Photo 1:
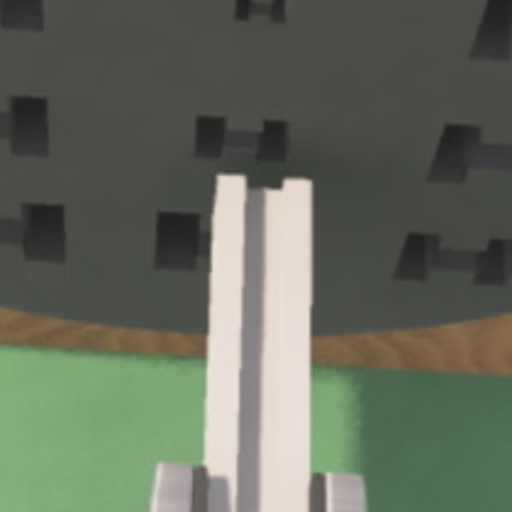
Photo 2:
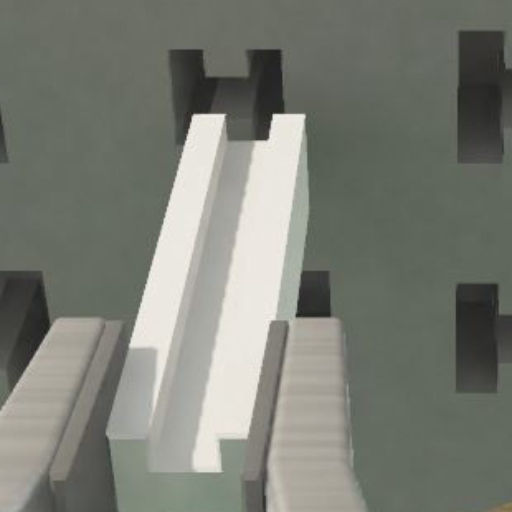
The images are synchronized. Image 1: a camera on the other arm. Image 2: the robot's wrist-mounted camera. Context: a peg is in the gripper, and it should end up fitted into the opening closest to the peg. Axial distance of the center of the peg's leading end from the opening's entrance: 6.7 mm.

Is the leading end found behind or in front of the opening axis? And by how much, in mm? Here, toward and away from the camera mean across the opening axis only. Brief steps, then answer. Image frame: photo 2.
Photo 2: leading end at [252, 160], opening at [228, 98]
Photo 1: leading end at [261, 196], opening at [241, 140]
Let g be the gap along the axis, d the offset away from photo 2's camera, and s the offset to the right in photo 2
s ≈ 4.6 mm
In photo 2 it looks 6.8 mm out along the axis: 0.52 g + 0.85 d - 0.02 s = 6.8
In photo 1 it looks 8.3 mm out along the axis: 0.89 g + 0.43 d + 0.13 s = 8.3
Solving: g = 6.7 mm, d = 4.0 mm
=> 4.0 mm behind
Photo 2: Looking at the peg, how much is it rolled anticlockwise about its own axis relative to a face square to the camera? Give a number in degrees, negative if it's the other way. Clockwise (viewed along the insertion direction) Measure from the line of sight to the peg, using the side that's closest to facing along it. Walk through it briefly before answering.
Across its leading end, its midline runs from [197, 160] to [307, 160]
Square to the camera, that would run from [198, 150] to [306, 170]
So it's rolled about 13° anticlockwise
=> +13
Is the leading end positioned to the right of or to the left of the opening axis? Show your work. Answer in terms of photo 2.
Leading end at [252, 160], opening at [228, 98]
Gap along the axis ≈ 6.7 mm
Pushed straight in, it lands at [258, 131]
Its miss has a component of 36.3 px to the right
Scale that way ≈ 7.84 px/mm
Offset = 36.3 / 7.84 = 4.6 mm
=> Right
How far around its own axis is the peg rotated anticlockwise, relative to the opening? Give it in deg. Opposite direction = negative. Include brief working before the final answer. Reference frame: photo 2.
Across its leading end, its midline runs from [197, 160] to [307, 160]
Matched to the opening, that would run from [197, 160] to [307, 160]
So it's rolled about 0°
=> 0
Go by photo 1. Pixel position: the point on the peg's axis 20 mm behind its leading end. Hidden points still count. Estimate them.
[258, 321]
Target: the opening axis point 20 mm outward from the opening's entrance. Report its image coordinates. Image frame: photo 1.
[237, 264]
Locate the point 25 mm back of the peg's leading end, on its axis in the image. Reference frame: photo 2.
[229, 279]
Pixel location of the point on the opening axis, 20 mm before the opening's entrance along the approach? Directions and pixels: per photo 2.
[207, 187]
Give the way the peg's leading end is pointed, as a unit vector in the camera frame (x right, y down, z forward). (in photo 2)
[0.00, -0.46, 0.89]
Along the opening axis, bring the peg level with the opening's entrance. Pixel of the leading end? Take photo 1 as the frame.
[262, 156]
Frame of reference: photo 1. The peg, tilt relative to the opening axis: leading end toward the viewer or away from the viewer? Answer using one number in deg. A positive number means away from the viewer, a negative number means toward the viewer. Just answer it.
+1
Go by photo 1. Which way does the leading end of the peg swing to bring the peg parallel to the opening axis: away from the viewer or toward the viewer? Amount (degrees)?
1° toward
